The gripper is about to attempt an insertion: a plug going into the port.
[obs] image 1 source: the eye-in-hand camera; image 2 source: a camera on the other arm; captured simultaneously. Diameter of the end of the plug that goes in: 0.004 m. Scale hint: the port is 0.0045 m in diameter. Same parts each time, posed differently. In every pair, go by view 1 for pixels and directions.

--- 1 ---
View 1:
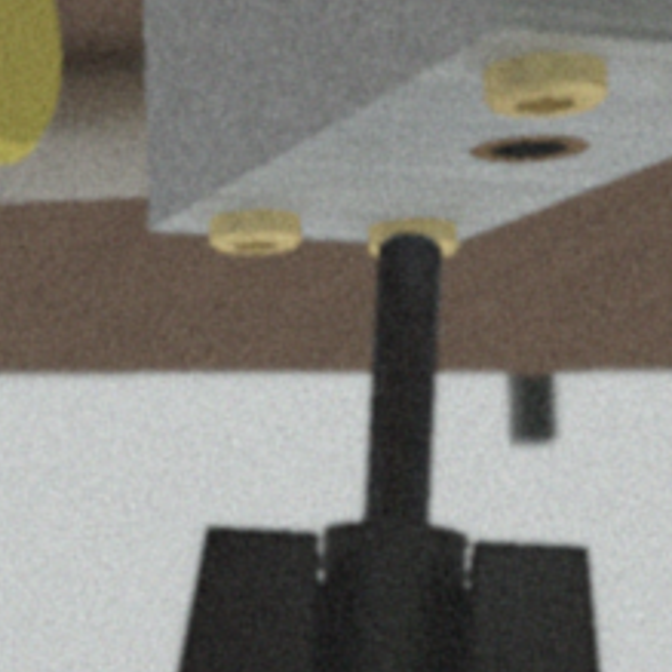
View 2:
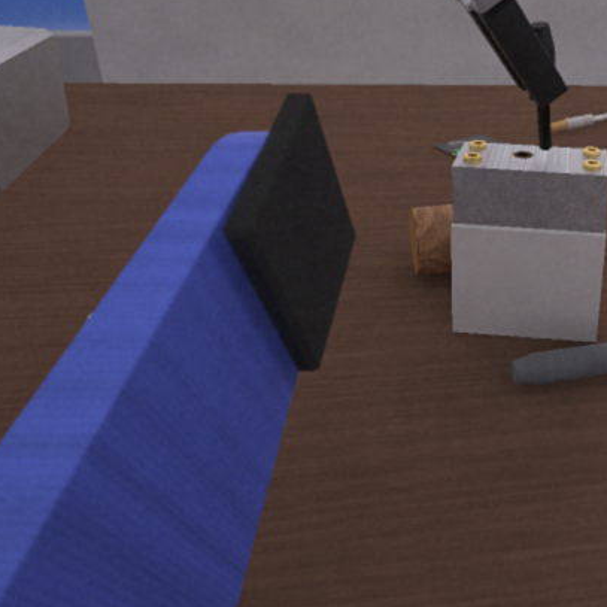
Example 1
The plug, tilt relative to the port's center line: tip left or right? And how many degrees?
right, 4°
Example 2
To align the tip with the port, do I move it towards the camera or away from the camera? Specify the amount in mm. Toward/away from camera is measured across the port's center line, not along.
towards, 5 mm
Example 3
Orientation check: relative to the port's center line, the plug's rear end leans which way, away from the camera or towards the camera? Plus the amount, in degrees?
towards, 8°
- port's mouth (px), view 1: (529,149)
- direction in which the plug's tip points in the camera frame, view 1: [0.07, -0.97, 0.21]

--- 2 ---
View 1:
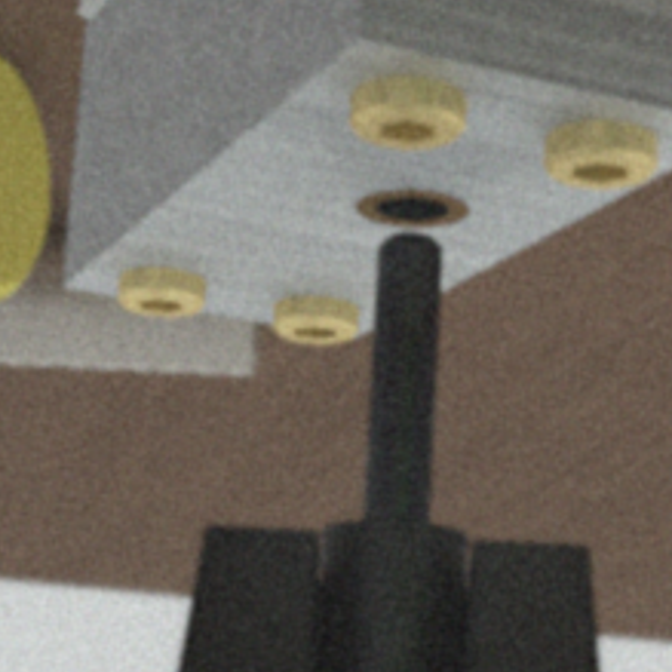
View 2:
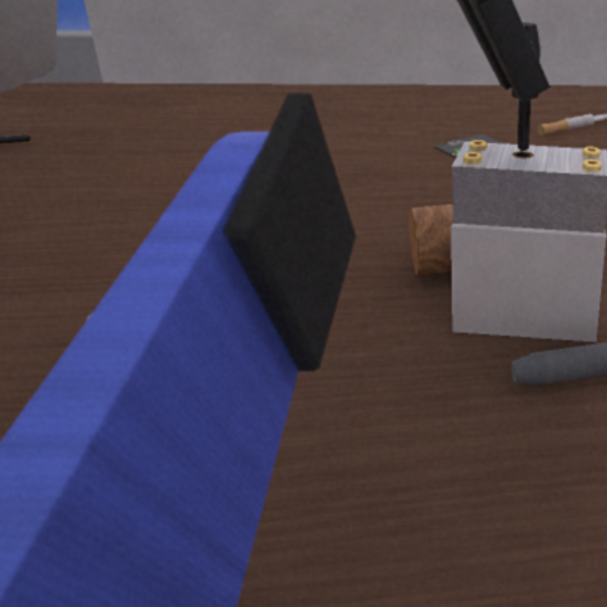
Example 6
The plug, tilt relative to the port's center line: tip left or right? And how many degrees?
0°
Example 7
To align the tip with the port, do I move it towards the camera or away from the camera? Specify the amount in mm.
0 mm
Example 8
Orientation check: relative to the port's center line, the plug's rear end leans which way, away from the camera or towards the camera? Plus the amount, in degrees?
0°
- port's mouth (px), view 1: (412,208)
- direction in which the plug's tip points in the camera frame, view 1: [0.07, -0.97, 0.21]
